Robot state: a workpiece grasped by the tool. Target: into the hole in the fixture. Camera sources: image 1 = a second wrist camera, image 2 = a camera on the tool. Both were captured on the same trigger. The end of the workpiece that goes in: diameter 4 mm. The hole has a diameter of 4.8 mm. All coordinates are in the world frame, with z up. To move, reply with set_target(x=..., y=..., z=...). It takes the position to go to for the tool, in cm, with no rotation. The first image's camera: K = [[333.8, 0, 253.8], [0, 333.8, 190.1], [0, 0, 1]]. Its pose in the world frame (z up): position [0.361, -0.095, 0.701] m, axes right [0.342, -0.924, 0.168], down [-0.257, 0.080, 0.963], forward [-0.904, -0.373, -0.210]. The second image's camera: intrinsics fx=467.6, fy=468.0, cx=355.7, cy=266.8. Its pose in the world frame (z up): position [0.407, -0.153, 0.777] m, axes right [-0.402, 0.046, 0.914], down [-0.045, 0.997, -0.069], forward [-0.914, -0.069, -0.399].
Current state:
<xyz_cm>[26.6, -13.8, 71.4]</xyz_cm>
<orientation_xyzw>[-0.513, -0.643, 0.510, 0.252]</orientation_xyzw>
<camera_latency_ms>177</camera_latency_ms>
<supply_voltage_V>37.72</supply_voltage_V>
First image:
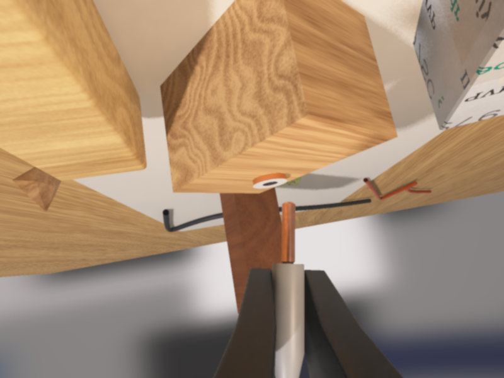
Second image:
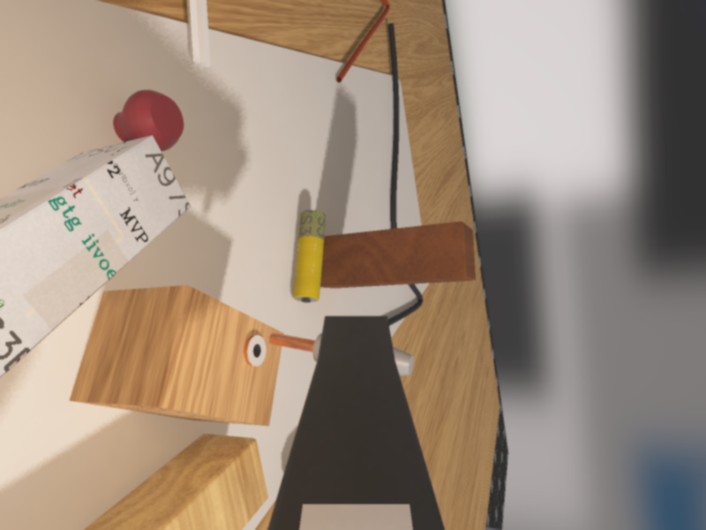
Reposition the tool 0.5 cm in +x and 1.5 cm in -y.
set_target(x=27.1, y=-15.3, z=71.4)
